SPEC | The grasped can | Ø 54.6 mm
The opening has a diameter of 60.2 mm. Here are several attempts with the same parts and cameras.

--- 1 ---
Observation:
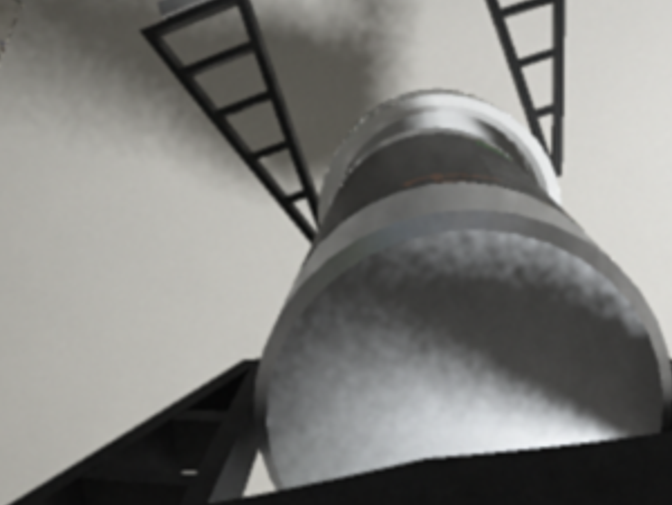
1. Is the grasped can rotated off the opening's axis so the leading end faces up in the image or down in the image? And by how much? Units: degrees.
0.0°
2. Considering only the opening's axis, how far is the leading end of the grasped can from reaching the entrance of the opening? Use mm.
Can't tell exactly when looking along the axis: about 10 to 34 mm. A look from the side would help.

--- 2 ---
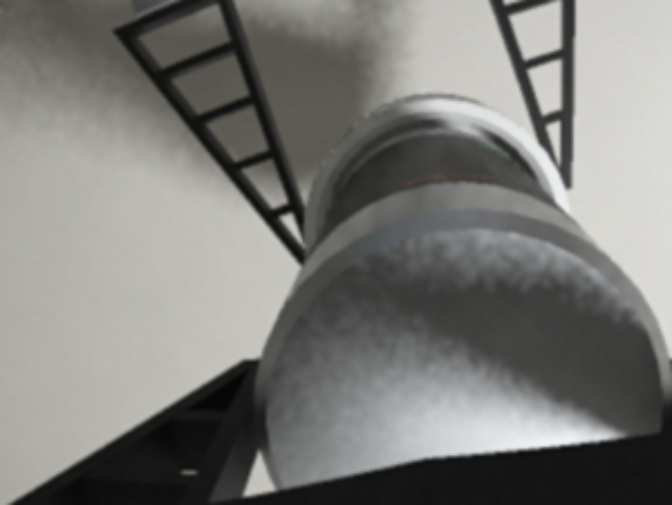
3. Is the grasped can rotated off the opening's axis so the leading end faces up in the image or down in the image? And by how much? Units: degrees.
0.0°
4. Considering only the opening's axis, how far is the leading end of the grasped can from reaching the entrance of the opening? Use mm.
Can't tell exactly when looking along the axis: about 0 to 11 mm. A look from the side would help.

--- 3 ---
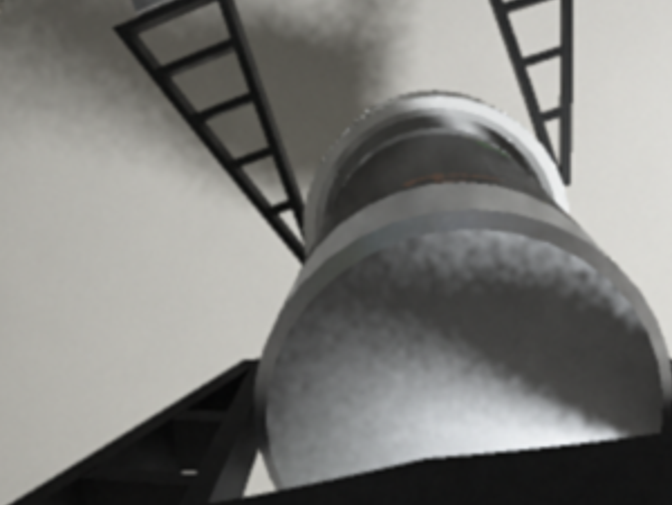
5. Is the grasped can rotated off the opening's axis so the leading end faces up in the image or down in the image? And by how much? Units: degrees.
0.0°
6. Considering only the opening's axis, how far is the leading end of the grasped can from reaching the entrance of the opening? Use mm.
Can't tell exactly when looking along the axis: about 0 to 12 mm. A look from the side would help.
